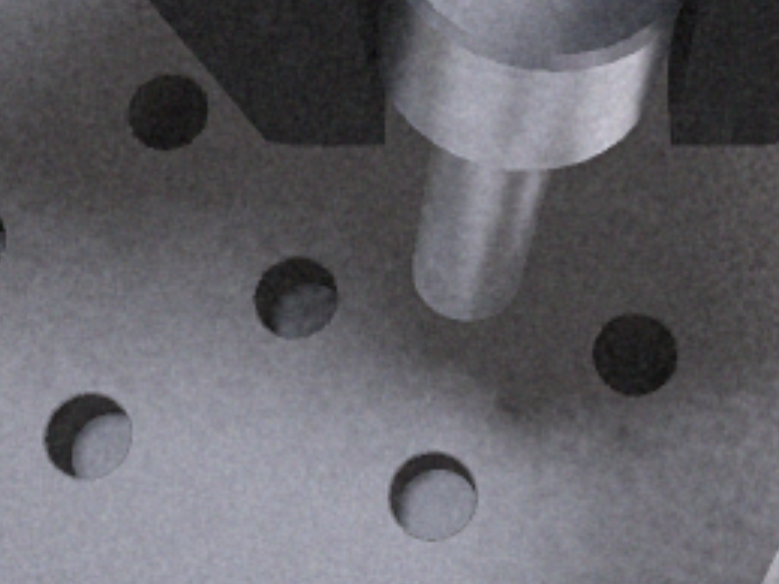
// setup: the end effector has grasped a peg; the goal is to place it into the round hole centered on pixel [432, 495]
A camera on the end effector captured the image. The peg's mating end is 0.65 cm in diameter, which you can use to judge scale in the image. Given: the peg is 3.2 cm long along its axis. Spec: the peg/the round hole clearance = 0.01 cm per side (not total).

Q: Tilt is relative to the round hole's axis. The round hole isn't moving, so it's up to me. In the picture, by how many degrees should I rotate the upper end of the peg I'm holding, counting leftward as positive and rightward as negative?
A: 8°

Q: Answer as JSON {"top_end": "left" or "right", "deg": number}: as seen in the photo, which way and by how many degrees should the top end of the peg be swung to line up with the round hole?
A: {"top_end": "left", "deg": 8}

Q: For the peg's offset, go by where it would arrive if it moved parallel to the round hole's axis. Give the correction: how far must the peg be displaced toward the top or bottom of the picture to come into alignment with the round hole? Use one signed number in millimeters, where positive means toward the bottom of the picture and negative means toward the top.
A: +8.2 mm

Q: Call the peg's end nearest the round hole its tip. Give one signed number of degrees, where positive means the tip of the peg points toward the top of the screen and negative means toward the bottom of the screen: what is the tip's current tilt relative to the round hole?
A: -12

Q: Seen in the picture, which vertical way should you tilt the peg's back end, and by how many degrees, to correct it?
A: Down, 12°

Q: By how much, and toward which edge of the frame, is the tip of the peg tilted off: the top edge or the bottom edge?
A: 12° toward the bottom edge

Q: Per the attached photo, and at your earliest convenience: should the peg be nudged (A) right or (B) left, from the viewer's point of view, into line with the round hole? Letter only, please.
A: B

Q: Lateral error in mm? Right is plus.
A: 3.8 mm
